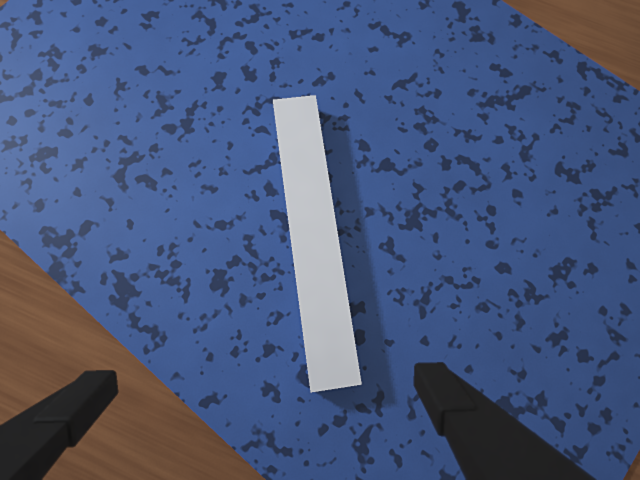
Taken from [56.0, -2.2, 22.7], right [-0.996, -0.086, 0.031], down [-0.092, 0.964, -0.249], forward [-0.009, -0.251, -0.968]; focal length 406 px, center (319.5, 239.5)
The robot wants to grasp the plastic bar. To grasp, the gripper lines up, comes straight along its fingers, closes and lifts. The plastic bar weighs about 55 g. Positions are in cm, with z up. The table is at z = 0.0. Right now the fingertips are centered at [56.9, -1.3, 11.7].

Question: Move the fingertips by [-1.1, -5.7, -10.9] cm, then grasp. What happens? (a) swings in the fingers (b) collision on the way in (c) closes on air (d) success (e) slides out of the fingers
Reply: d

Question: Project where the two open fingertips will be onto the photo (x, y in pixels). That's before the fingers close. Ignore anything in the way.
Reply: [250, 256] and [386, 254]

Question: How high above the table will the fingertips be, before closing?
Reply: 0.9 cm

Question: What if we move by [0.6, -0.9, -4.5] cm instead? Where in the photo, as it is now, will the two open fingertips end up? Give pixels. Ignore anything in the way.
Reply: [163, 343] and [368, 338]
